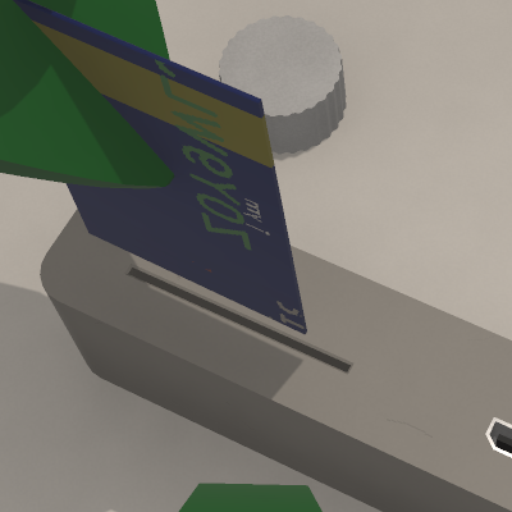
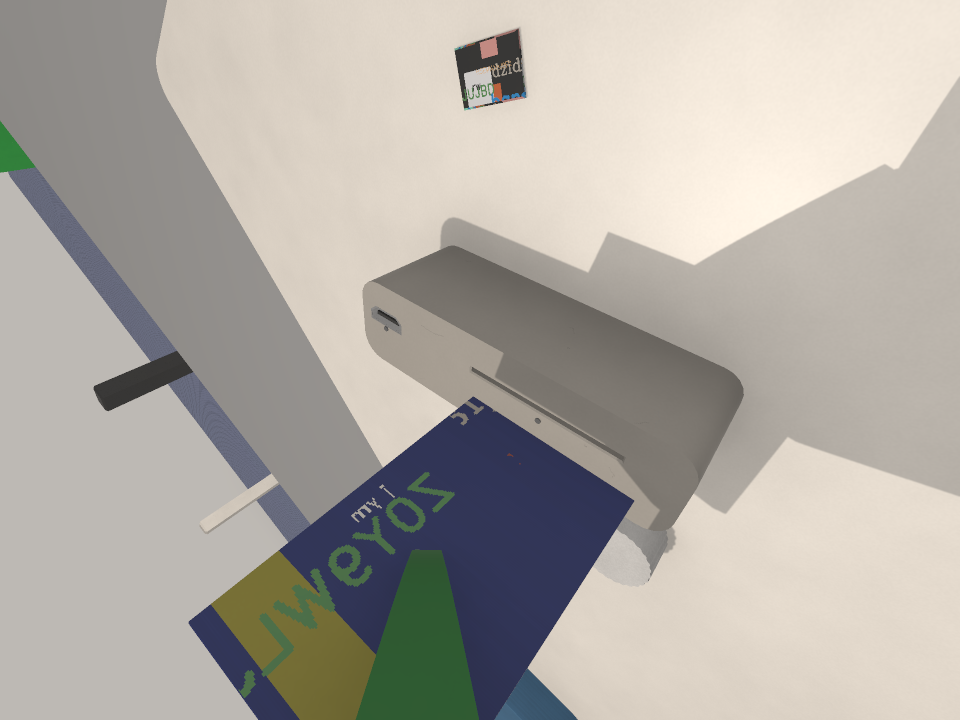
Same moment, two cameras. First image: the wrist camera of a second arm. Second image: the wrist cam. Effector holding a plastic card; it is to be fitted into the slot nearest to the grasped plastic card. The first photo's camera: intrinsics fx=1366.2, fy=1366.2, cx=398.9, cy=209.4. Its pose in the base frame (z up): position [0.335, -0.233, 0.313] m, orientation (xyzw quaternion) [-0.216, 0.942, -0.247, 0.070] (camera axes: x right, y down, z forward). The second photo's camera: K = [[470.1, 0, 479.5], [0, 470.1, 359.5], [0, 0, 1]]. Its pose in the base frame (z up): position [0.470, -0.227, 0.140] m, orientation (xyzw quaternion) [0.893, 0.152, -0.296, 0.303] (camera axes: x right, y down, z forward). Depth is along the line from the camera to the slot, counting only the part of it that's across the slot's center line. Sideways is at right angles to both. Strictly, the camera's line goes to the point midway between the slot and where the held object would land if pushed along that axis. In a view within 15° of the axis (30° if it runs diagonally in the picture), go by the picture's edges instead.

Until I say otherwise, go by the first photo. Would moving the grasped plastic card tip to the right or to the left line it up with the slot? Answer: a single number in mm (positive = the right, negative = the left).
5.9

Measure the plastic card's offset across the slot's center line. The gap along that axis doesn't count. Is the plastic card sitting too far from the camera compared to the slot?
Yes

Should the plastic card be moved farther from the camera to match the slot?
No

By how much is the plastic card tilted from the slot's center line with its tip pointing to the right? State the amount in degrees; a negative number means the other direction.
0

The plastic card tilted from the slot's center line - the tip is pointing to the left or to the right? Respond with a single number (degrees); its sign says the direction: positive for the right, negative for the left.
0

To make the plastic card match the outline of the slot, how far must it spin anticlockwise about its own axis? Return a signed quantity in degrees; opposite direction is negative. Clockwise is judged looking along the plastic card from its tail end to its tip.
1

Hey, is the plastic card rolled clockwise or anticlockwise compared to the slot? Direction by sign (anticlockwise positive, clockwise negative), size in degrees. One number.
-1
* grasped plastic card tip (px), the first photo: (195, 281)
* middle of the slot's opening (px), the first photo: (236, 317)
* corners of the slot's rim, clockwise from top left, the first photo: (133, 267), (348, 363), (344, 370), (129, 273)
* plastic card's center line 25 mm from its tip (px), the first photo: (176, 224)
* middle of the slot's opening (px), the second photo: (540, 410)
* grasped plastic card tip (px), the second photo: (546, 444)
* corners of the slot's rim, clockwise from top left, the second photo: (472, 368), (621, 456), (620, 461), (471, 372)
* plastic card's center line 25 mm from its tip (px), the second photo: (493, 501)
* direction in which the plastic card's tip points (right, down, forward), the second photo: [0.62, -0.45, 0.64]
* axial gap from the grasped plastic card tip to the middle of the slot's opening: 9.9 mm
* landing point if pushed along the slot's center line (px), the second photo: (564, 425)
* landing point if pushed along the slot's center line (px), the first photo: (202, 301)

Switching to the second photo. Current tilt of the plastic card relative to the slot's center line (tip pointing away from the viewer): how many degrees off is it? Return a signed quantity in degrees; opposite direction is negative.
0
